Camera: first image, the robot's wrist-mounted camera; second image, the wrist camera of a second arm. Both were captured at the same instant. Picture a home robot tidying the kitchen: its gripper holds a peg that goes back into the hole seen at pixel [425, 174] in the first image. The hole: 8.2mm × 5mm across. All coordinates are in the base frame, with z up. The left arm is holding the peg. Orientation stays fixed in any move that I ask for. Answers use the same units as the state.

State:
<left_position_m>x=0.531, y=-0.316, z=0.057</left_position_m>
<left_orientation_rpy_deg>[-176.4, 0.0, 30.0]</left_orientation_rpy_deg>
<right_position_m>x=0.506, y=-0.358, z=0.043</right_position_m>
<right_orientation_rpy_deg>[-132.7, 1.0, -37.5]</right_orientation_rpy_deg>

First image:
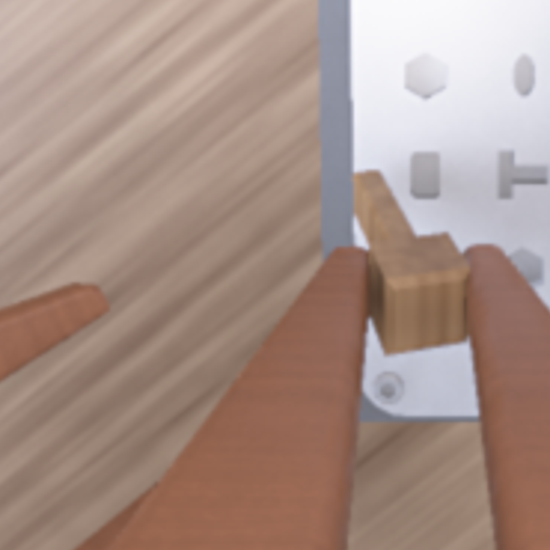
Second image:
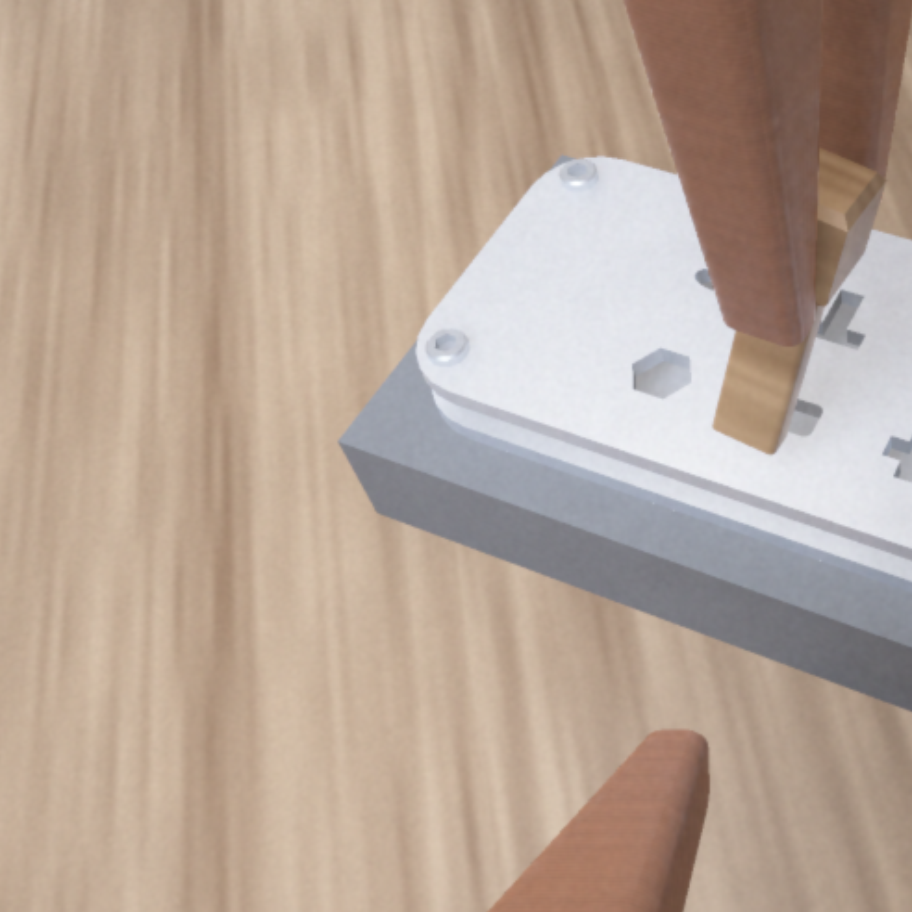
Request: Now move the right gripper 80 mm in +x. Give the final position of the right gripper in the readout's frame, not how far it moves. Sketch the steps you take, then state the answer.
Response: Now at x=0.506, y=-0.358, z=0.043
Move by x=0.080, y=0.000, z=0.000
x: 0.506 + 0.080 = 0.586
y: -0.358 + 0.000 = -0.358
z: 0.043 + 0.000 = 0.043
=> x=0.586, y=-0.358, z=0.043
